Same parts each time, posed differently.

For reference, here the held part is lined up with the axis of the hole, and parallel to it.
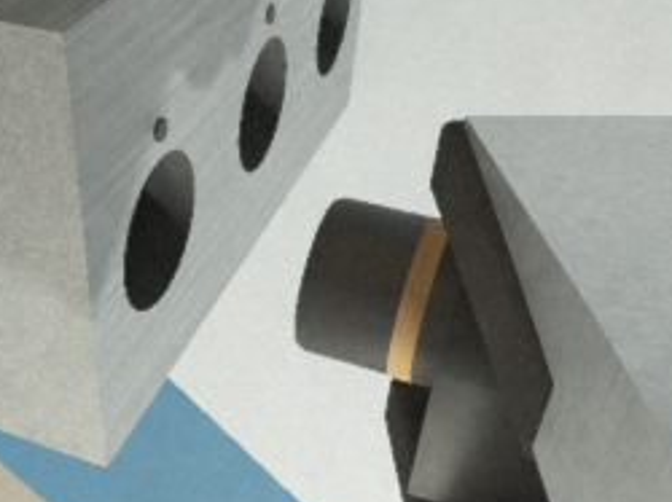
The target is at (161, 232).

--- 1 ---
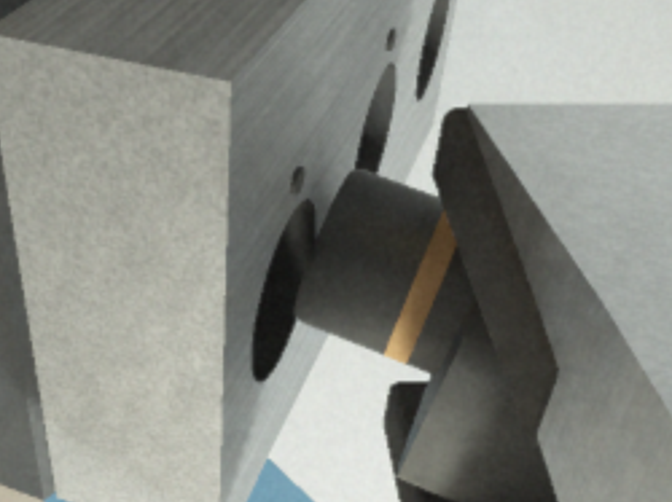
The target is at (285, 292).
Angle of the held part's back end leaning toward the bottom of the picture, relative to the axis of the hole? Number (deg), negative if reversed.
7
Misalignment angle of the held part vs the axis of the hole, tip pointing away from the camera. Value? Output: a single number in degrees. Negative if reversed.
-5
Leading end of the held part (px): (324, 244)
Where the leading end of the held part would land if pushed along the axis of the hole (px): (312, 241)
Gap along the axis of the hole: 1.1 mm

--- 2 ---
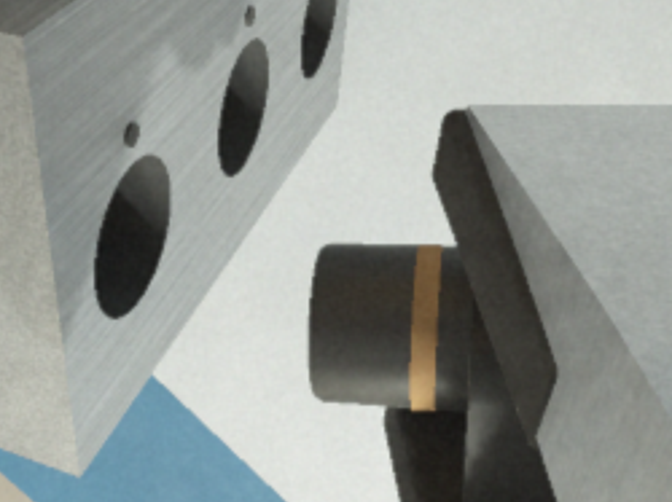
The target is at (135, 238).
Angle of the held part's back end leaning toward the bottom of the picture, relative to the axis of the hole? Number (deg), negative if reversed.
-13
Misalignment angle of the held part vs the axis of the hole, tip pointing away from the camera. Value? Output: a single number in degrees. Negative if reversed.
-2
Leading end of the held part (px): (320, 322)
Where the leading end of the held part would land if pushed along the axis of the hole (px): (135, 270)
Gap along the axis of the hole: 17.2 mm

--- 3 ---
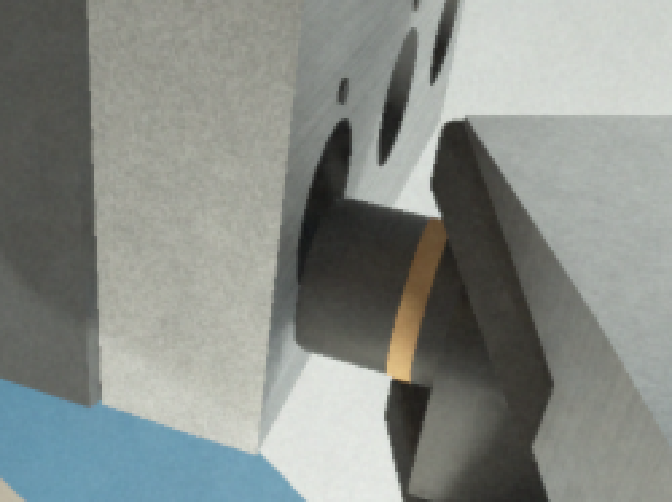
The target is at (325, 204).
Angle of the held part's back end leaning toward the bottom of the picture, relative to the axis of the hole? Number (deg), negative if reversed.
0
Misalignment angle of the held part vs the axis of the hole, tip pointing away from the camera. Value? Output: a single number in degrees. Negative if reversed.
0
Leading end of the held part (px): (319, 273)
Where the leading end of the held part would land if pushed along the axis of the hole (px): (305, 269)
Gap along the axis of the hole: 1.2 mm

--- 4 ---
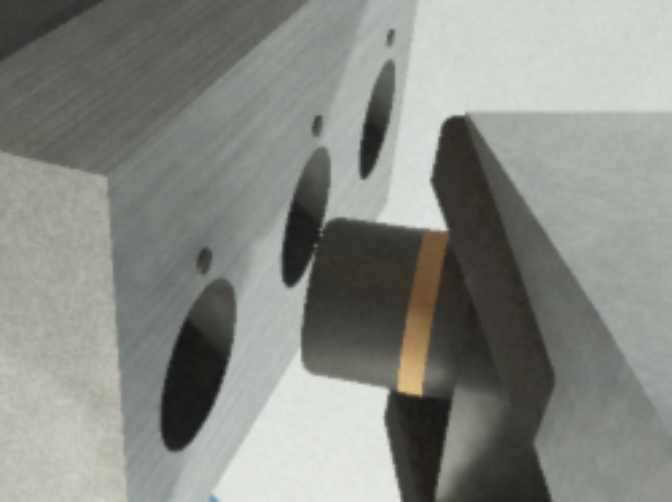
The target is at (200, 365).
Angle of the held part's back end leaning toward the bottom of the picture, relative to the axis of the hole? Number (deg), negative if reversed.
-6
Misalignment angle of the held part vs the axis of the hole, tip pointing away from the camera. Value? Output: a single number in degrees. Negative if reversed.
-3
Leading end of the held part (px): (318, 295)
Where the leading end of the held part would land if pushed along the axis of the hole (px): (244, 275)
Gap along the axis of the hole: 6.7 mm

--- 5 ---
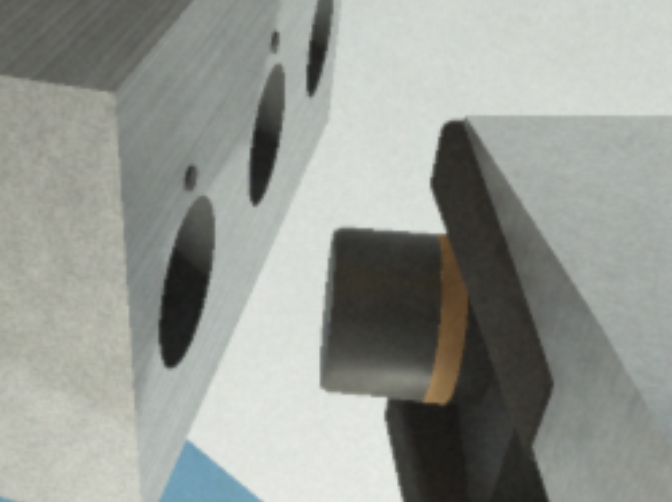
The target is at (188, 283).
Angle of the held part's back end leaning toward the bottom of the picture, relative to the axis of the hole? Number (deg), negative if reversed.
-7
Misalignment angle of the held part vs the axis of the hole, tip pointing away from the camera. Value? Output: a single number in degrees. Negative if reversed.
-9
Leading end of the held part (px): (326, 309)
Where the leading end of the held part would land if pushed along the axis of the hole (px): (188, 280)
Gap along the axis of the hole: 11.6 mm

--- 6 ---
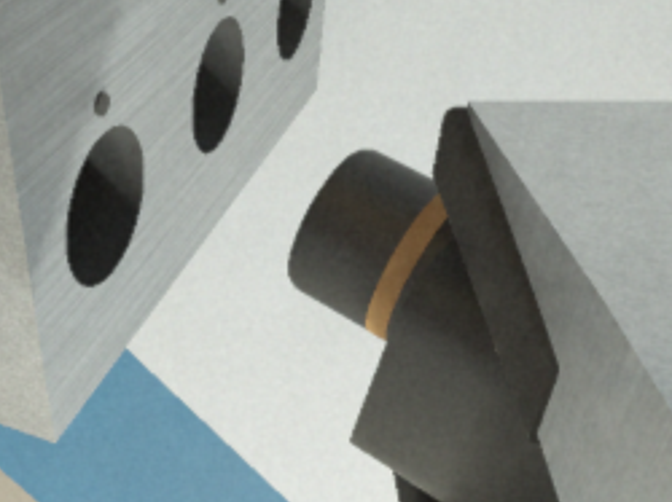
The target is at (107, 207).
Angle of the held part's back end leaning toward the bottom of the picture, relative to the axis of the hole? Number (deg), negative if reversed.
14
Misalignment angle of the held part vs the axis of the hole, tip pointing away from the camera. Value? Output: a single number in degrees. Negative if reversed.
6
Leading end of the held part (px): (330, 218)
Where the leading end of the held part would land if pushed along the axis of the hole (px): (127, 169)
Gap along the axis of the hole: 19.2 mm

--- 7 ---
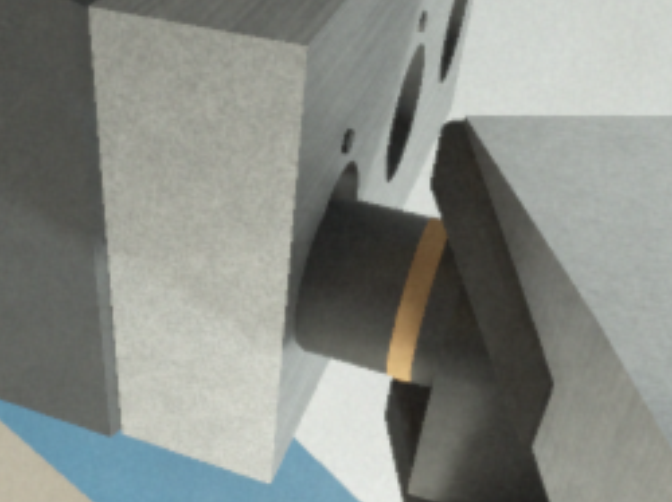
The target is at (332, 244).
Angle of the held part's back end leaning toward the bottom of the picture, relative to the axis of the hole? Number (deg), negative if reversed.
0
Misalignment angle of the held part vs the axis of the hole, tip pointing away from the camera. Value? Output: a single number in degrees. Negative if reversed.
0
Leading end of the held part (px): (319, 273)
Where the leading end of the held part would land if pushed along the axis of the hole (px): (317, 272)
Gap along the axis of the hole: 0.2 mm
